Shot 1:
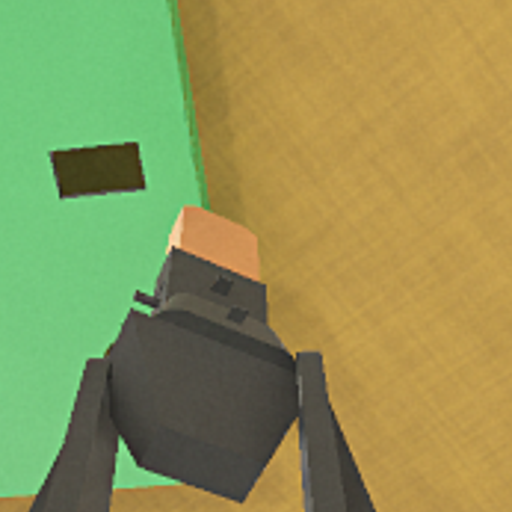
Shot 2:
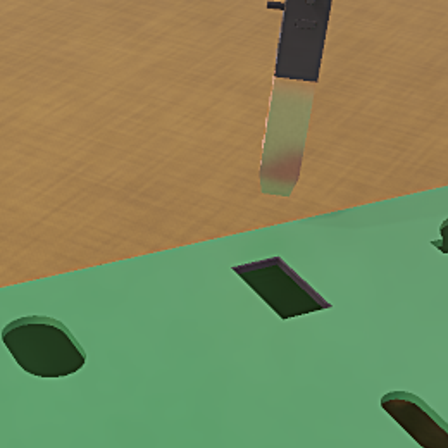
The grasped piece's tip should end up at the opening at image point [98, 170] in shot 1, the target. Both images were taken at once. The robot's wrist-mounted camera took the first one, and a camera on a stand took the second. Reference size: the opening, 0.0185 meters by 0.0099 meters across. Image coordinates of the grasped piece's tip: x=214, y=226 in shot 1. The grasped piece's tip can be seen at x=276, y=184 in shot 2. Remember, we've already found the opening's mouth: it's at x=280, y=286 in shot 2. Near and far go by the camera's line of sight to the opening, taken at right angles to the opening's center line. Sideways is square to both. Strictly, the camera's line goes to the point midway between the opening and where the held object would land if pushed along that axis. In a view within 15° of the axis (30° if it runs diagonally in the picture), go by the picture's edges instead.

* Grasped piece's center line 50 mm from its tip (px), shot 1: x=207, y=358
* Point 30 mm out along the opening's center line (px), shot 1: x=64, y=219
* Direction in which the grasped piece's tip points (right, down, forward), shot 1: [-0.03, -0.58, 0.81]
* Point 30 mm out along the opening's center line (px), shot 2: x=299, y=137
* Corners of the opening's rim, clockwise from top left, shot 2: x=232, y=267, x=277, y=257, x=330, y=306, x=283, y=318
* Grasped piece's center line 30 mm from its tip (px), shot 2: x=302, y=32
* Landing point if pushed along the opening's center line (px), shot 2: x=272, y=215
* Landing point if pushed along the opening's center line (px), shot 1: x=217, y=215
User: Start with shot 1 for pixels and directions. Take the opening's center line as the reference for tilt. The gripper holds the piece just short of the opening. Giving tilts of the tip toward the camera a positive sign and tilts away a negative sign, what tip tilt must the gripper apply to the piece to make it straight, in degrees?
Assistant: -3°
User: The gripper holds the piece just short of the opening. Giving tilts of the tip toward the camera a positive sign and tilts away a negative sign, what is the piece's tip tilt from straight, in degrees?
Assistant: +3°
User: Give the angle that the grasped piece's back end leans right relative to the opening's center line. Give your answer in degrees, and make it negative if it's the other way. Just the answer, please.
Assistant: 7
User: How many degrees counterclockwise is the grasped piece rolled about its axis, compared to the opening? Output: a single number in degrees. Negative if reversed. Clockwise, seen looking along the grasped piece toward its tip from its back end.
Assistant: -33
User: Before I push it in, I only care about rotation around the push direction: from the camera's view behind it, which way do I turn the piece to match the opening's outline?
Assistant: Counterclockwise
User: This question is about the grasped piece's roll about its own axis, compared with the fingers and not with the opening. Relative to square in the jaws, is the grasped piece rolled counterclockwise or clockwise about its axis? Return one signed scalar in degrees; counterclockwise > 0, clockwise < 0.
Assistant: -27
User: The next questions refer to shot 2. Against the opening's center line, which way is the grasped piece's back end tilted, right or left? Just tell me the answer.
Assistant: Right
